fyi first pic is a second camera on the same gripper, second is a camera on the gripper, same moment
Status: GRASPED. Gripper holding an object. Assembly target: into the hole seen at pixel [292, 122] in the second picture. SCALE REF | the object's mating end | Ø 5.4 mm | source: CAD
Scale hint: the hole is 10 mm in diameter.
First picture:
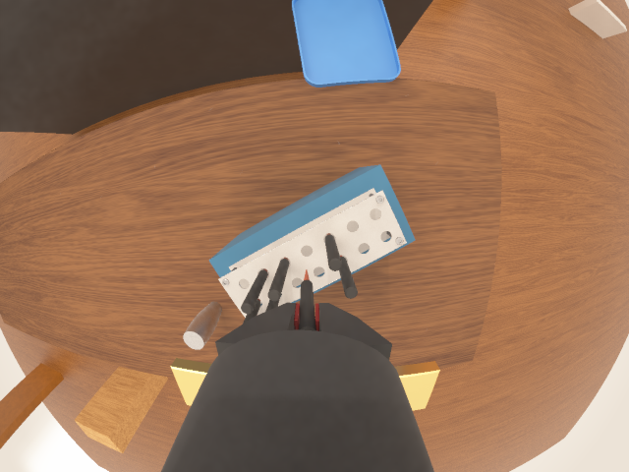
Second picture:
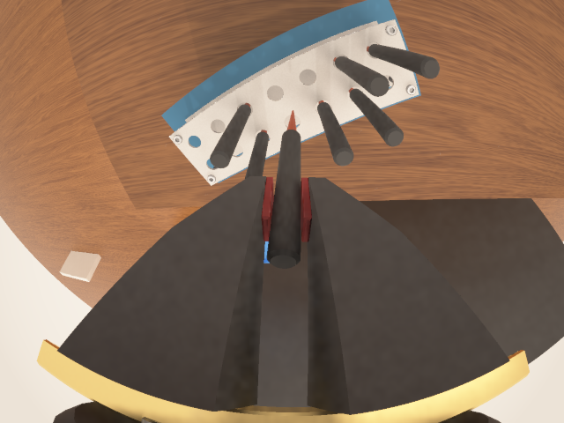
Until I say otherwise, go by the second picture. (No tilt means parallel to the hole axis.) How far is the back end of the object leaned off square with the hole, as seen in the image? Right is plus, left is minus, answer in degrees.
-2°

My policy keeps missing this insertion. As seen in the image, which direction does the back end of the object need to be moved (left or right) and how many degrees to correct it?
Right, 2 degrees

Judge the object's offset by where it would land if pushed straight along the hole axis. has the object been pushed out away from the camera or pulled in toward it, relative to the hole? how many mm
pulled in toward the camera, 12 mm

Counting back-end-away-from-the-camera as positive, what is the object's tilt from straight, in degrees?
2 degrees

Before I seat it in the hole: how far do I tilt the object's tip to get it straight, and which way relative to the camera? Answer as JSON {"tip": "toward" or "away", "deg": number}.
{"tip": "away", "deg": 2}
